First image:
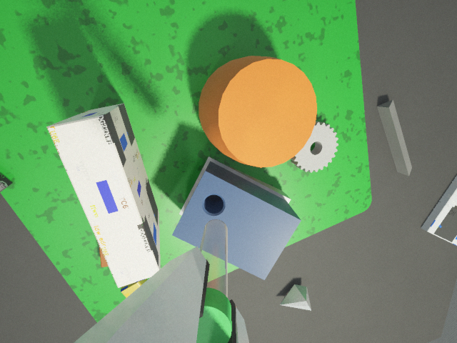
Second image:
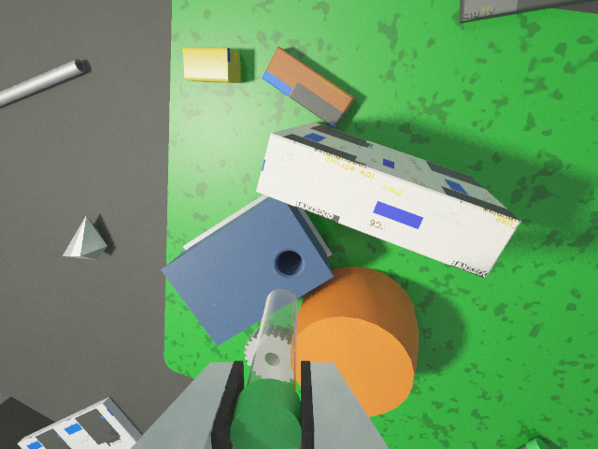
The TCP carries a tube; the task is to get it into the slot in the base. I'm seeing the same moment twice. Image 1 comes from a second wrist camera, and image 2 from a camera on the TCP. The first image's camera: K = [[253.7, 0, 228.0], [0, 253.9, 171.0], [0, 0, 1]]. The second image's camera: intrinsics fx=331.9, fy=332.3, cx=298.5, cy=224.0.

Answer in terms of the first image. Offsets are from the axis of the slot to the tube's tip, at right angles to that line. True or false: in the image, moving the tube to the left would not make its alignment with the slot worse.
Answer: True
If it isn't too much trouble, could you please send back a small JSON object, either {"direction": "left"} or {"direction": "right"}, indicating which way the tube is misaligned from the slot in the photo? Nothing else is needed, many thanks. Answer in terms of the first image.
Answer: {"direction": "right"}
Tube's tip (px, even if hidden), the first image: [216, 229]
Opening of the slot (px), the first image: [213, 204]
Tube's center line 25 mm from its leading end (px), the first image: [212, 257]
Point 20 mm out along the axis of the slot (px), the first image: [211, 216]
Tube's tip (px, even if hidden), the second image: [281, 301]
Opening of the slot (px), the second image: [289, 263]
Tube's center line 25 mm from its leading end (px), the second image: [277, 338]
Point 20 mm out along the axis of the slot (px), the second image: [288, 278]
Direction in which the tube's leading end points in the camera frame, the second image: [0.00, -0.18, 0.98]
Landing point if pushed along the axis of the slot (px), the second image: [285, 269]
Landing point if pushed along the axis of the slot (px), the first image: [218, 205]
